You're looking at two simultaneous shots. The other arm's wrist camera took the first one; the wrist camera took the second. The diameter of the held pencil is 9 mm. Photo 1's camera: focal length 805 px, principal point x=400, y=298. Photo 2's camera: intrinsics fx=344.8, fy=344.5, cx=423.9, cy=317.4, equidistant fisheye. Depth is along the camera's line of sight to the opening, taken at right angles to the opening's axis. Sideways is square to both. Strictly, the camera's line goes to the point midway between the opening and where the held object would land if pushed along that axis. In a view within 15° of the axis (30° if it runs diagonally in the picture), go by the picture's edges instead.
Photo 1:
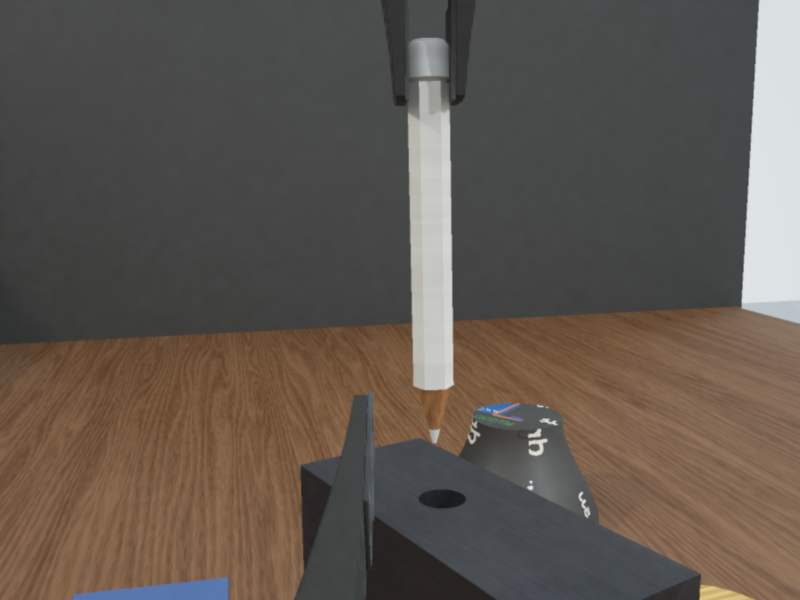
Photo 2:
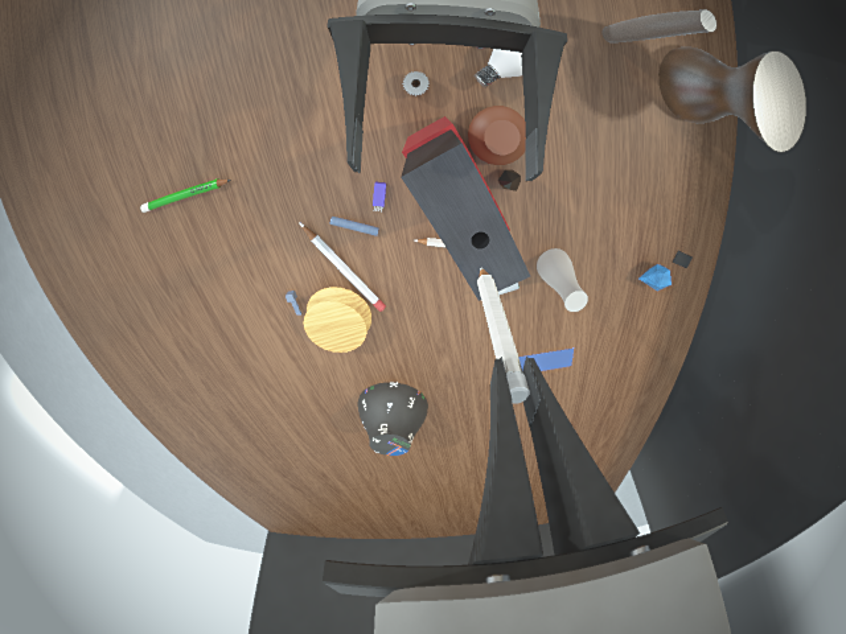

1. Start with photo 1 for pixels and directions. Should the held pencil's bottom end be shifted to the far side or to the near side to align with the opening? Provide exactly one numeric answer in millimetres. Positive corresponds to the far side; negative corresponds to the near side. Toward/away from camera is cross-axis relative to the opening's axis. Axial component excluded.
-12.7
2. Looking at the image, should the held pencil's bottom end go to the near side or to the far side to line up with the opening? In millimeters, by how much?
Near side, 12.7 mm
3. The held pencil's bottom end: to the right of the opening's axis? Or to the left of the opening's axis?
Left
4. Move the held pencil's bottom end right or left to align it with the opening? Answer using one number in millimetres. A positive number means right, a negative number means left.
1.6
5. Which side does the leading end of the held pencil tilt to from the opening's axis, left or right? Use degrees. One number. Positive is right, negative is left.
1
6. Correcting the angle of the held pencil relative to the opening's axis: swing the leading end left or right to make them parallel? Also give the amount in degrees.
Left, 1 deg
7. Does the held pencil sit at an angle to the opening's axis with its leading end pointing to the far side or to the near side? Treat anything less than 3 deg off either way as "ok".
ok
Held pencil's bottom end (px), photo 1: x=434, y=442
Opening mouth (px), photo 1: x=442, y=498
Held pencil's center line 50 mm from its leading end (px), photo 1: x=430, y=223
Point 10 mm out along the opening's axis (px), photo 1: x=442, y=454
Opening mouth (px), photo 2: x=480, y=240
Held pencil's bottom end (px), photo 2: x=481, y=268
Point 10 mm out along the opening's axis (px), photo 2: x=483, y=248
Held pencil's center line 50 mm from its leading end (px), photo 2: x=498, y=326
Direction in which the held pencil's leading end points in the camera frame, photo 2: [-0.01, -0.61, 0.79]
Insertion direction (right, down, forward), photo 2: [0.00, -0.60, 0.80]
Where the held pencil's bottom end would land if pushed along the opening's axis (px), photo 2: x=479, y=261
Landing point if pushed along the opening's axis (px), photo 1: x=434, y=476
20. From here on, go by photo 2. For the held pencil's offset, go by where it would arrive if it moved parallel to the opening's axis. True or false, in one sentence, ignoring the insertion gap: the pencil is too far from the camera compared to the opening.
True, it is too far from the camera.
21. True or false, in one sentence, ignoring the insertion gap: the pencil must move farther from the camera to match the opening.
False, it must not move farther from the camera.
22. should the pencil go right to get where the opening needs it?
yes
